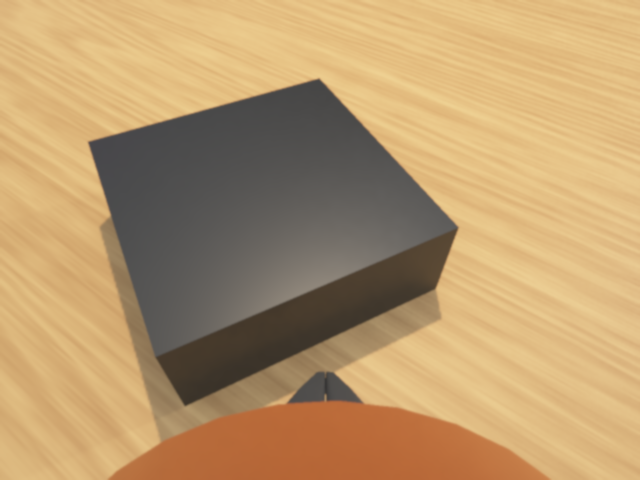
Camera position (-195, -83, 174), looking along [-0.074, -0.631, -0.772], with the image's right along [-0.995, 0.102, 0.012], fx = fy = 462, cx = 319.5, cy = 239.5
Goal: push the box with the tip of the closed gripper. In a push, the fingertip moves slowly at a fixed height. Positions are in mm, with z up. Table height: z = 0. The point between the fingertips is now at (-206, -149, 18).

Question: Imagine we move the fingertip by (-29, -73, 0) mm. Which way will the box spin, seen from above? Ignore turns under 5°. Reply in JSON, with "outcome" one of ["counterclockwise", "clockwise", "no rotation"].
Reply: {"outcome": "counterclockwise"}

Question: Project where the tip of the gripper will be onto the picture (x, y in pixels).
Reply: (369, 218)

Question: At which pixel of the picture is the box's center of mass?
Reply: (263, 215)

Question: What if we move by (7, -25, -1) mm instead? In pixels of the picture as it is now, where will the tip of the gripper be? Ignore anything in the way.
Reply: (299, 317)

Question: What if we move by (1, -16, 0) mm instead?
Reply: (317, 335)

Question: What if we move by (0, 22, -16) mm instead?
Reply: (331, 456)

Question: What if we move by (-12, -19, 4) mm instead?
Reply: (351, 320)

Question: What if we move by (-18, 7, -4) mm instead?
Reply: (378, 394)
